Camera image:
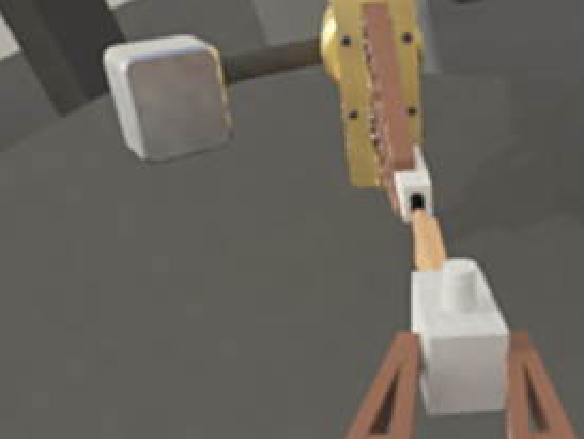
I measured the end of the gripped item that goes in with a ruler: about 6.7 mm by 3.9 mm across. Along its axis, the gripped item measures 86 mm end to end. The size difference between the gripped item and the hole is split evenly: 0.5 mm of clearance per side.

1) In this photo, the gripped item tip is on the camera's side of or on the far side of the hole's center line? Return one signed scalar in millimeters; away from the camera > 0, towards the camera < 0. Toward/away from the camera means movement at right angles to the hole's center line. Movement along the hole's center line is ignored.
3.9
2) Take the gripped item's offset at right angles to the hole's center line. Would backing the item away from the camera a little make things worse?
Yes
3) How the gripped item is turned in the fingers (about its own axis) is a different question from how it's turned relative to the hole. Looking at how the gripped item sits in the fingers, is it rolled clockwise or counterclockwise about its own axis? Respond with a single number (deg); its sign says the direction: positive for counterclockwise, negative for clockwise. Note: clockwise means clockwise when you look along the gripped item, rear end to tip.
-3
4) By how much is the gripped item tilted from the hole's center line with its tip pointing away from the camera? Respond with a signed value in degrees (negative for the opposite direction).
7
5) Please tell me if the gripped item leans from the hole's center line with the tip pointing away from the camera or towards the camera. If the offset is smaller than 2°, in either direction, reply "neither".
away
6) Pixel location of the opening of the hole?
(417, 203)
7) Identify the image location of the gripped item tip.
(419, 220)
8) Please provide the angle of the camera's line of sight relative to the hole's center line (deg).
26°
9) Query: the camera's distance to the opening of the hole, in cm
21.0 cm
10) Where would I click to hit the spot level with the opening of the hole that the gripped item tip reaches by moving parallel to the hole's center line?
(418, 215)
